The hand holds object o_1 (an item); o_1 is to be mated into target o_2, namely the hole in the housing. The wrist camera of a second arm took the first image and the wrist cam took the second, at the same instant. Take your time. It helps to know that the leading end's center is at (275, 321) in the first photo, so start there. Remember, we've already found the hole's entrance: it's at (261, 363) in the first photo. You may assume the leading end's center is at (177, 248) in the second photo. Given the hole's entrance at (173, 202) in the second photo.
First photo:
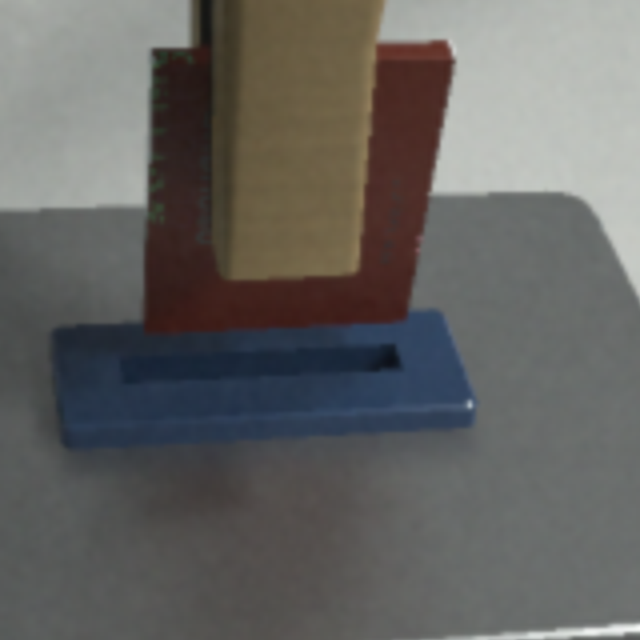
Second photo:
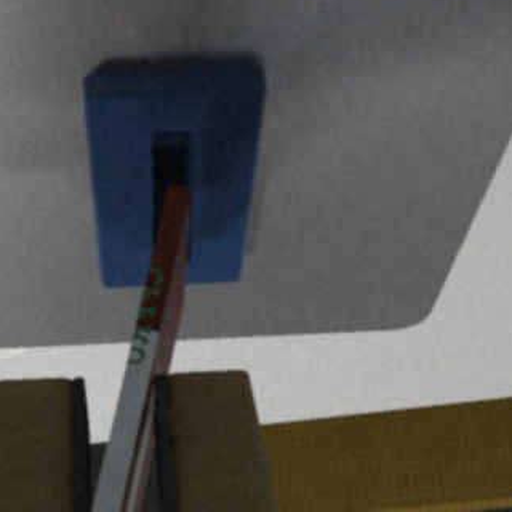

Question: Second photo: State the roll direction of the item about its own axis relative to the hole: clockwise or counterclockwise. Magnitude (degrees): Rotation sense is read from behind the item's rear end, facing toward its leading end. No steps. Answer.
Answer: clockwise, 0.5 degrees

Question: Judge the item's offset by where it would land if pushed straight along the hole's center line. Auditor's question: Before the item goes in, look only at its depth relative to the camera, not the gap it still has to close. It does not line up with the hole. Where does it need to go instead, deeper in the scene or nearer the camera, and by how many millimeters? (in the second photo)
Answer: Nearer the camera, 1.1 mm

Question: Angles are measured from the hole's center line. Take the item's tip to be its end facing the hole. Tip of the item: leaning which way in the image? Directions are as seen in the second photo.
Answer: Right

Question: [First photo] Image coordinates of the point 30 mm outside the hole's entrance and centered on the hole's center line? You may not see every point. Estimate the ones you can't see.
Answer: (275, 66)

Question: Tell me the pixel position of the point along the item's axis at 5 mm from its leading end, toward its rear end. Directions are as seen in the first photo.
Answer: (279, 284)

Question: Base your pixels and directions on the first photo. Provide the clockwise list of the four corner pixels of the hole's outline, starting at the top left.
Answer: (118, 357), (395, 344), (403, 369), (122, 383)

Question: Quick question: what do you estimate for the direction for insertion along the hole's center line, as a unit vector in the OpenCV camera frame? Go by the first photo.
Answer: [-0.06, 0.76, 0.65]

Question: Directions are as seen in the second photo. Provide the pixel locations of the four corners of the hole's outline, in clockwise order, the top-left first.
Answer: (152, 132), (197, 129), (190, 261), (153, 263)

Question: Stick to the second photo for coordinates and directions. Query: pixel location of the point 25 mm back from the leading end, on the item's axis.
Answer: (122, 494)

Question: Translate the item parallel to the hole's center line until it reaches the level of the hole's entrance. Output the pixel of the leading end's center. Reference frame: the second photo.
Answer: (173, 208)

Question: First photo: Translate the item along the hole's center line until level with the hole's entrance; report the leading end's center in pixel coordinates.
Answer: (272, 362)

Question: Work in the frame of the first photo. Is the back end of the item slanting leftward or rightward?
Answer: It slants rightward.

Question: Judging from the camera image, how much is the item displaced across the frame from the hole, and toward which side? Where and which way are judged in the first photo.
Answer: 1.0 mm toward the right
